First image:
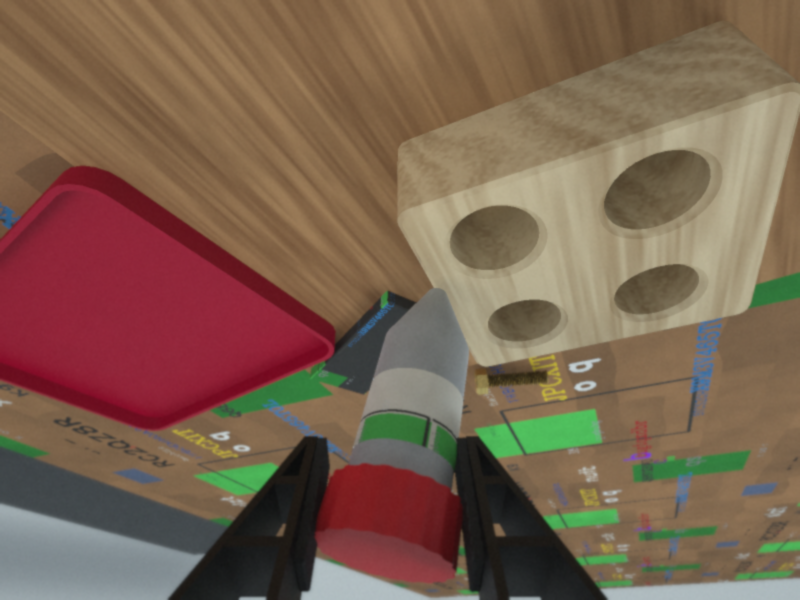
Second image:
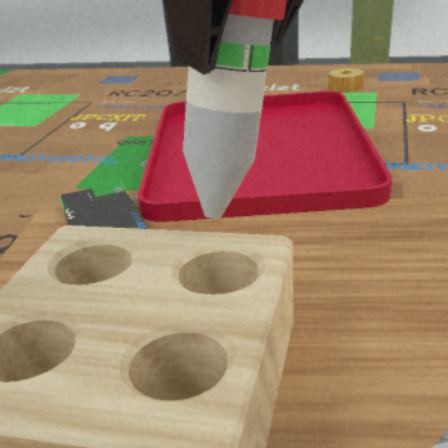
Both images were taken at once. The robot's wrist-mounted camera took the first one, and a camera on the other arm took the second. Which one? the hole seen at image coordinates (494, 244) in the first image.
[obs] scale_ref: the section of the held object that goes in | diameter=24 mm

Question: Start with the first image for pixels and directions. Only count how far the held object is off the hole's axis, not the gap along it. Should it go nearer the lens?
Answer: Yes
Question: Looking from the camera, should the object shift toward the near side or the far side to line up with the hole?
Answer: Near side
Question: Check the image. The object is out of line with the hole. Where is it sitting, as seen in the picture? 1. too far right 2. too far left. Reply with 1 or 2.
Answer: 2
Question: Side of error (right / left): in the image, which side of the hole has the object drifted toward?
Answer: Left
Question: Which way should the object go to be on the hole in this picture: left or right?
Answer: right
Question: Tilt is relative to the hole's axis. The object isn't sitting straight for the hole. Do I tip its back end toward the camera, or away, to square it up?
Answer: Away
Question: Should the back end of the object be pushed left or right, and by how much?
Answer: Right, 10°
